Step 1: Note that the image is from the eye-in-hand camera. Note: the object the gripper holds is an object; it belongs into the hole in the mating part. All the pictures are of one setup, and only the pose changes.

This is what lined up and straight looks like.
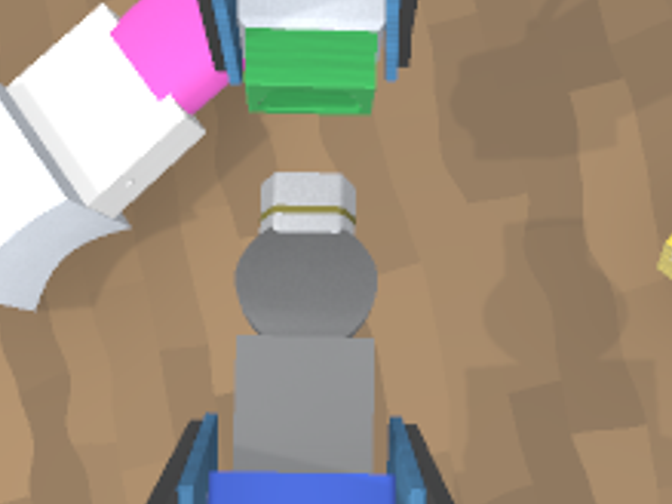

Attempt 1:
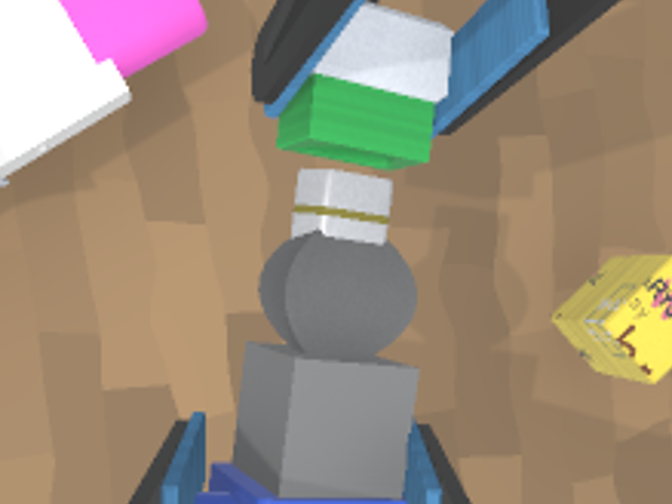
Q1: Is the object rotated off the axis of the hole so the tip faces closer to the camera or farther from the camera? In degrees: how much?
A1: 5 degrees closer
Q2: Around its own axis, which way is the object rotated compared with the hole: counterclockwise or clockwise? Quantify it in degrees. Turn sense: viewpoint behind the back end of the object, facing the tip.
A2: 2 degrees counterclockwise
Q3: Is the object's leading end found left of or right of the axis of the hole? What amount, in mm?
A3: 0.4 mm right
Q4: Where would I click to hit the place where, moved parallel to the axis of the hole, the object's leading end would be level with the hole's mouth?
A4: (355, 151)
